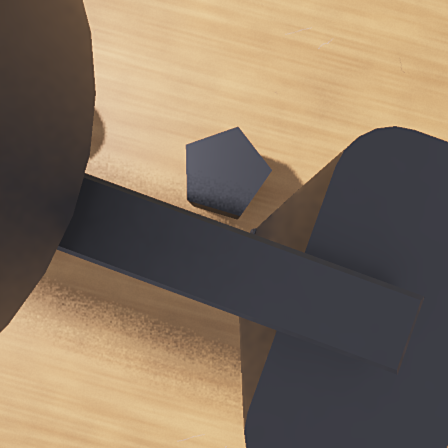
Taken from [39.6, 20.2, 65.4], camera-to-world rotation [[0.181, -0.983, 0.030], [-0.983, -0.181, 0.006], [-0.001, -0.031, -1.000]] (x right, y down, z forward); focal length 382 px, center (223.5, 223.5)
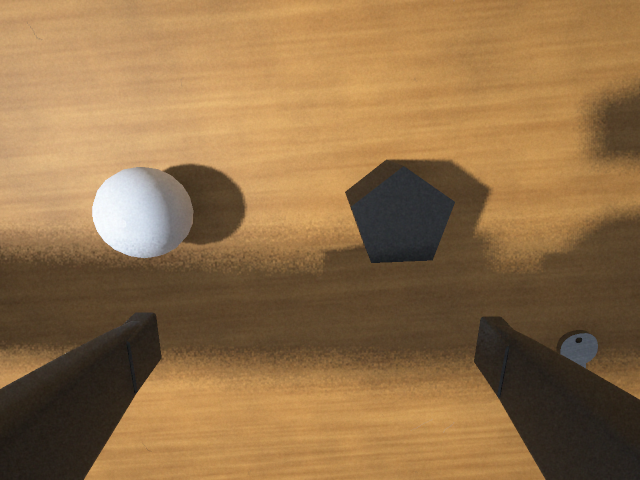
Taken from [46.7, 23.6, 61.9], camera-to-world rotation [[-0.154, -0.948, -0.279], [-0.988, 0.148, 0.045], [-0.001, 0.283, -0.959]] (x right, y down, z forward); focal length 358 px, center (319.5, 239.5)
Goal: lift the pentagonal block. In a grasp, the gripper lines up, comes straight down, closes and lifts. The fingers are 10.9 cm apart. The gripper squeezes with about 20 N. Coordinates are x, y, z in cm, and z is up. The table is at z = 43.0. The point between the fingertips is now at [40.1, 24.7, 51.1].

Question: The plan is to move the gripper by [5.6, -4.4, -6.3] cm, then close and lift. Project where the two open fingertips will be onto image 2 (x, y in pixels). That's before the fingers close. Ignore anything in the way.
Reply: [275, 144] and [510, 147]

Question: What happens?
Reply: It slips out as the fingers close.

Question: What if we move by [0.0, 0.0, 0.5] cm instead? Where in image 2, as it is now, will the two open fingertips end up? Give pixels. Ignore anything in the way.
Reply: [153, 343] and [482, 347]

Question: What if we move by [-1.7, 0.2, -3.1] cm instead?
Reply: [195, 332] and [443, 335]

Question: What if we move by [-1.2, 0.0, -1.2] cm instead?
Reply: [182, 346] and [464, 349]

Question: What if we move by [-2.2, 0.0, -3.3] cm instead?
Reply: [204, 338] and [448, 341]

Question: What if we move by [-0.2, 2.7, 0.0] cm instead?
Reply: [87, 352] and [399, 356]

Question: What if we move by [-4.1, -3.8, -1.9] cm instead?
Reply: [294, 385] and [552, 388]

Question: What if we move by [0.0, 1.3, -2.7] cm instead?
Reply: [157, 305] and [418, 308]
